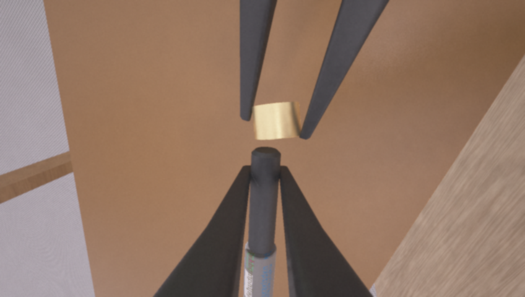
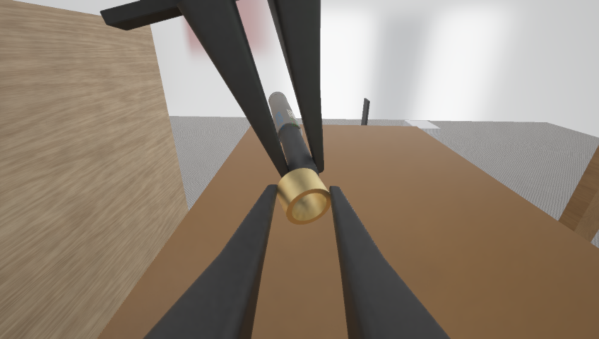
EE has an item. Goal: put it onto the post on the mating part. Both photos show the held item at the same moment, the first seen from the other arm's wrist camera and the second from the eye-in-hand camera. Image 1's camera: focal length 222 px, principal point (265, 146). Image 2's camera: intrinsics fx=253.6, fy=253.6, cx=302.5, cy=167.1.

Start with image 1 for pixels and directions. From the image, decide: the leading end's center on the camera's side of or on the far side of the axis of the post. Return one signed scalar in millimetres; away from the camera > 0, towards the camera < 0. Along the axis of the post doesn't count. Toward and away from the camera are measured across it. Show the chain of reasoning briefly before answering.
Image 1: leading end at (278, 136), post at (266, 149)
Image 2: leading end at (297, 186), post at (305, 178)
Let g be the gap along the axis, d the offset away from image 1's camera, and s the offset to the right in image 1
s ≈ 6.1 mm
In image 1 it looks 7.4 mm out along the axis: 0.96 g + 0.29 d - 0.01 s = 7.4
In image 2 it looks 2.5 mm out along the axis: 0.57 g + 0.81 d - 0.09 s = 2.5
Solving: g = 8.4 mm, d = -2.2 mm
Final answer: -2.2
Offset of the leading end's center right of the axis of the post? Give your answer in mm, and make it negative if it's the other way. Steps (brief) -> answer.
Leading end at (278, 136), post at (266, 149)
Gap along the axis ≈ 8.5 mm
Pushed straight on, it lands at (277, 151)
Its miss has a component of 10.8 px right
Scale that way ≈ 1.77 px/mm
Offset = 10.8 / 1.77 = 6.1 mm
Final answer: 6.1
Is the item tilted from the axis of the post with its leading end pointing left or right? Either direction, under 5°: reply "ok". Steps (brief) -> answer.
Leading end at (278, 136)
10 mm back along its center line: (276, 118)
If it were straight, that would be at (279, 118)
The difference has a component of 2.9 px left
At about 1.85 px/mm, that's 2.9 / 1.85 = 1.6 mm
Its rear end leans asin(1.6 / 10) = 9° that way, so its leading end points right
Final answer: Right
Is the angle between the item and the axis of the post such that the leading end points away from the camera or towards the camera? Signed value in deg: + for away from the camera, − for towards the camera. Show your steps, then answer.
If it were straight, the item would be seen about 76° from end-on
It's seen about 85° from end-on
Its rear end leans 85 - 76 = 9° away from the camera, so its leading end points towards the camera
Final answer: -9
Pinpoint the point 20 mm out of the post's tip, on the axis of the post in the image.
(268, 114)
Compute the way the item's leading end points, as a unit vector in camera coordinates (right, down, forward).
[0.10, 0.99, 0.12]
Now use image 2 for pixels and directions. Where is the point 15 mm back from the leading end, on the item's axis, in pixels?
(307, 204)
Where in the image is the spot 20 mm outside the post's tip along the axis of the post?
(313, 198)
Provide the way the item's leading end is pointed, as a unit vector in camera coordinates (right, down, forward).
[-0.36, -0.58, 0.73]
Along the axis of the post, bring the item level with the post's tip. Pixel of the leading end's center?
(295, 177)
